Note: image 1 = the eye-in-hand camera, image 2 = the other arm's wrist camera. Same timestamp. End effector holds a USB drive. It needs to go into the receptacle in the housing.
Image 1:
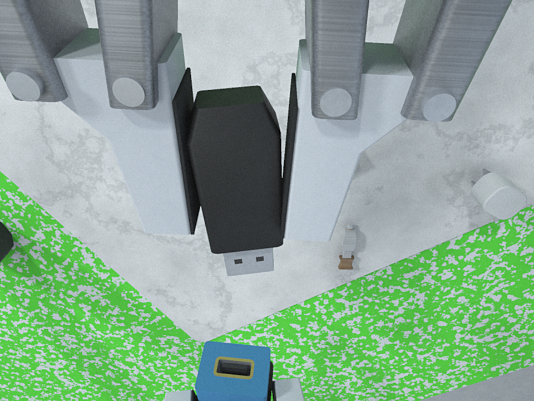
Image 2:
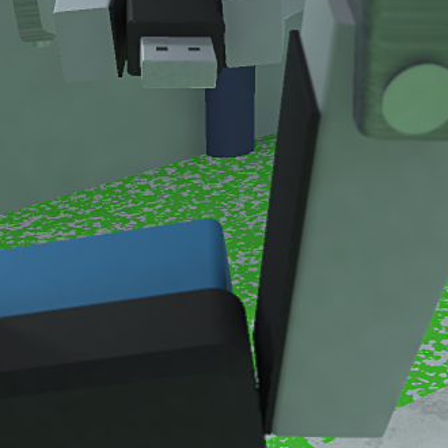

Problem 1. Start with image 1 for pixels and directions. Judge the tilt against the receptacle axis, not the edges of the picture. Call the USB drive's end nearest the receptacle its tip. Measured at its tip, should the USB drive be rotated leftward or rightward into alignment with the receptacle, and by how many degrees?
Leftward, 3°
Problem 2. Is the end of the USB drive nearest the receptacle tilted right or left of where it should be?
right
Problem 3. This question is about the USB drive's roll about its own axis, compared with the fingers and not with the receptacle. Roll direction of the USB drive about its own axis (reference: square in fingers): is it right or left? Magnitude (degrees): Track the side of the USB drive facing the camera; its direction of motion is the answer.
Right, 8 degrees
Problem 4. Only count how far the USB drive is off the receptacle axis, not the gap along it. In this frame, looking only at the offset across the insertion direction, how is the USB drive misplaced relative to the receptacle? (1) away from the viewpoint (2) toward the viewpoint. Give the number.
2
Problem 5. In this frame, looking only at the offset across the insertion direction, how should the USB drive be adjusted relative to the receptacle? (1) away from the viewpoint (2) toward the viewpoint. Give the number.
1
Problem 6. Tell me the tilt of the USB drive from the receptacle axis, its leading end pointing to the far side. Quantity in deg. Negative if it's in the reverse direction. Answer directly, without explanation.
-1
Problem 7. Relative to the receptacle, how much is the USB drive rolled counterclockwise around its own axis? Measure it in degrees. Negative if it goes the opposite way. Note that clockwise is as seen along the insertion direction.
+12
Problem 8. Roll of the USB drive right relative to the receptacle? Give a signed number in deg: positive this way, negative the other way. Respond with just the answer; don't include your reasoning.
+12
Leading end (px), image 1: [250, 267]
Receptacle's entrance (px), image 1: [234, 367]
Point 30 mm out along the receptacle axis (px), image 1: [229, 327]
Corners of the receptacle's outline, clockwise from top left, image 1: [218, 359], [251, 362], [250, 376], [216, 372]
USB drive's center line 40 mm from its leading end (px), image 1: [234, 134]
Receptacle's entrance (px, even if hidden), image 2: [111, 310]
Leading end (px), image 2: [179, 74]
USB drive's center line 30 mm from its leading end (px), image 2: [170, 17]
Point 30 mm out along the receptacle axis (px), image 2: [125, 180]
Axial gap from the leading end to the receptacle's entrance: 63.4 mm
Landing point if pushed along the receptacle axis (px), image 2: [176, 298]
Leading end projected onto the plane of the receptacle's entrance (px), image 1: [252, 370]
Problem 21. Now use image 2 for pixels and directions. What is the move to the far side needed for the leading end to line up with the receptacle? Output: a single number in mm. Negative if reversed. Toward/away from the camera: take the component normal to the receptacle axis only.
+2.2
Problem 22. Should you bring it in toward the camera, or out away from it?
Out away from it
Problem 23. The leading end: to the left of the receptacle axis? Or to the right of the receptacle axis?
Right
